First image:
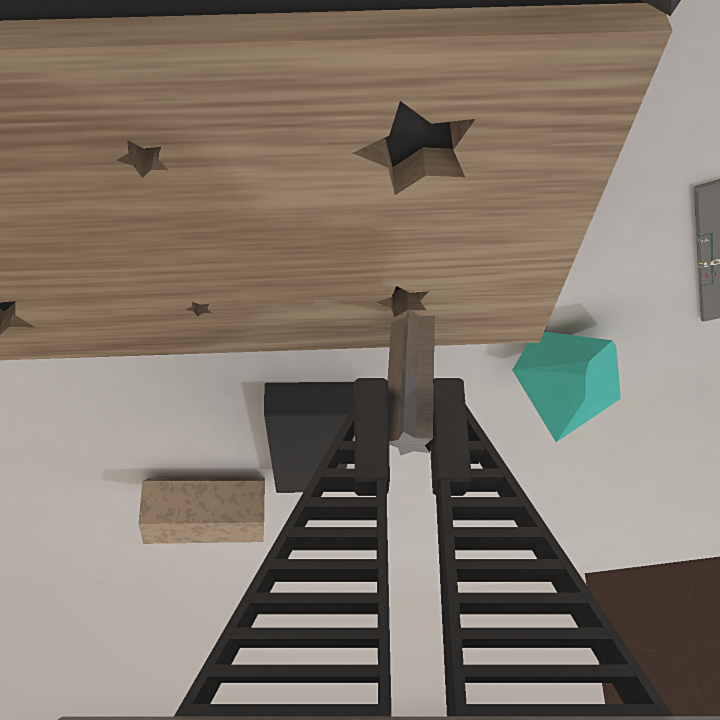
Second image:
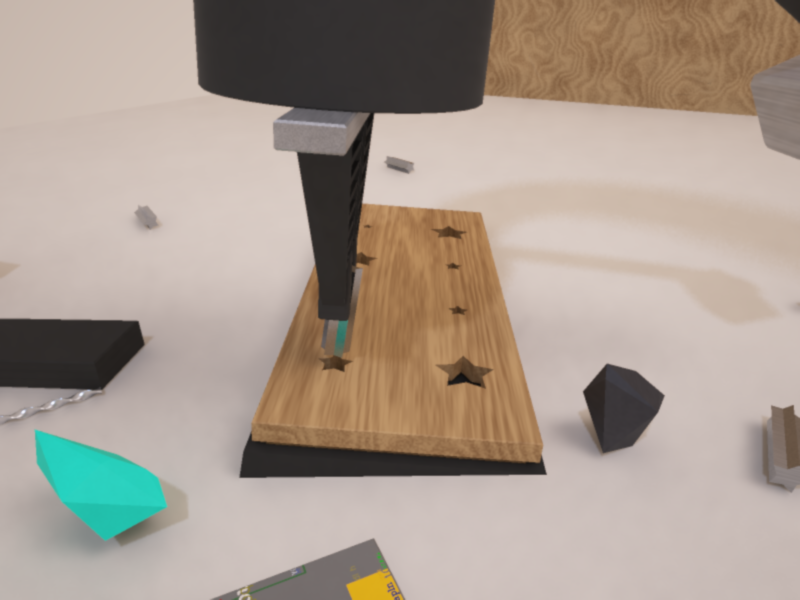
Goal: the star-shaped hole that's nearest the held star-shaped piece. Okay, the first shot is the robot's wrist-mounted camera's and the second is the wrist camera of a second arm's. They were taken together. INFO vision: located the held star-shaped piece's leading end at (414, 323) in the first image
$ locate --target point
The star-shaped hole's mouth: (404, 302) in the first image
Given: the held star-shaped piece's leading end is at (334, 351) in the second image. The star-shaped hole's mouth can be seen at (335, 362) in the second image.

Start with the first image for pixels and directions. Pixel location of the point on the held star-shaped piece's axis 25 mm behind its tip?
(410, 424)

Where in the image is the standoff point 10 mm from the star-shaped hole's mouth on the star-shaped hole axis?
(407, 341)

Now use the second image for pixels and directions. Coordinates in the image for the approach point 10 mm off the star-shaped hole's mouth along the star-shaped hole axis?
(335, 336)

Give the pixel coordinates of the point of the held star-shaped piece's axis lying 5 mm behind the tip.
(336, 337)

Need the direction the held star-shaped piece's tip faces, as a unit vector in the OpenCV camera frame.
[-0.17, 0.93, 0.34]

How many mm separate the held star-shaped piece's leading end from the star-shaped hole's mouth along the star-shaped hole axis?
6 mm

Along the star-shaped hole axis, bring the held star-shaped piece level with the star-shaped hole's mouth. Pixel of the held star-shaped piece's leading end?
(334, 365)

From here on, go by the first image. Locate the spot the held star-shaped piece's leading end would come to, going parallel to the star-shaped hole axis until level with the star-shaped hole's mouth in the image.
(412, 302)

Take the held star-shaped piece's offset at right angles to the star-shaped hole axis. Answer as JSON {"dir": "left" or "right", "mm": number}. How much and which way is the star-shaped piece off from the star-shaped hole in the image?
{"dir": "right", "mm": 2}

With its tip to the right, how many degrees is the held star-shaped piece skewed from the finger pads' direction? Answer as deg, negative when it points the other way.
+4

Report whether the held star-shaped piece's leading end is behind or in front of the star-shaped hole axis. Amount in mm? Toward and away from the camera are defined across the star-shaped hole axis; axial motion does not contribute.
0 mm

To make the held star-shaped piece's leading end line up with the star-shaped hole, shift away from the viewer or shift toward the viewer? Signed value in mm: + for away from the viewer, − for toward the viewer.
0

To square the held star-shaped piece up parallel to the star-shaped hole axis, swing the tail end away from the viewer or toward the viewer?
Away

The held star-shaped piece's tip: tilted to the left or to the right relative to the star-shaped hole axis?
Right

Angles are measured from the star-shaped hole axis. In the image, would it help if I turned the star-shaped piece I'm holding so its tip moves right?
No

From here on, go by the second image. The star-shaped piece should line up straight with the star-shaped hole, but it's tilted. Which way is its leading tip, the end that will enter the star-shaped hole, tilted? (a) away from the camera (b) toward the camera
b

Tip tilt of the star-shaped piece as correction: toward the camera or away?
As correction, the tip should be tilted 6° away from the camera.
